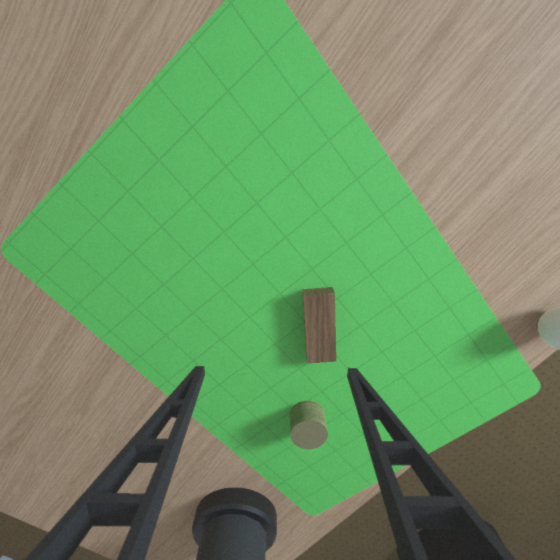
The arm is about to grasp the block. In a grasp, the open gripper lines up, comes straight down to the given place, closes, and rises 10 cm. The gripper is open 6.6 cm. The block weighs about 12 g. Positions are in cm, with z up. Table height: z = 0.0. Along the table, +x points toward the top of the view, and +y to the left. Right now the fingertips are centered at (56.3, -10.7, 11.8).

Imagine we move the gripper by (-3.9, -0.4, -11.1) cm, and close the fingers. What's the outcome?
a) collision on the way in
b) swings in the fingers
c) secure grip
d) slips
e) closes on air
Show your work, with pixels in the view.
Open fingertips: (243, 327) and (322, 328)
Their height above the table: 0.7 cm
Way in: a finger hits the block at (323, 334).
Answer: a

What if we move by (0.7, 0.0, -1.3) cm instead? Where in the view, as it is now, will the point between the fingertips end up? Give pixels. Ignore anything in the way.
(276, 344)

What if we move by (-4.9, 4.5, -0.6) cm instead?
(192, 440)

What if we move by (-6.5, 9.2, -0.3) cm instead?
(106, 469)

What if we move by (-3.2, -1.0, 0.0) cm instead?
(296, 425)

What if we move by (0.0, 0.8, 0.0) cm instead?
(257, 371)

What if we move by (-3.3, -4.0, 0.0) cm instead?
(355, 426)

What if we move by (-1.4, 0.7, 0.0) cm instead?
(261, 395)

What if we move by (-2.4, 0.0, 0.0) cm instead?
(276, 412)
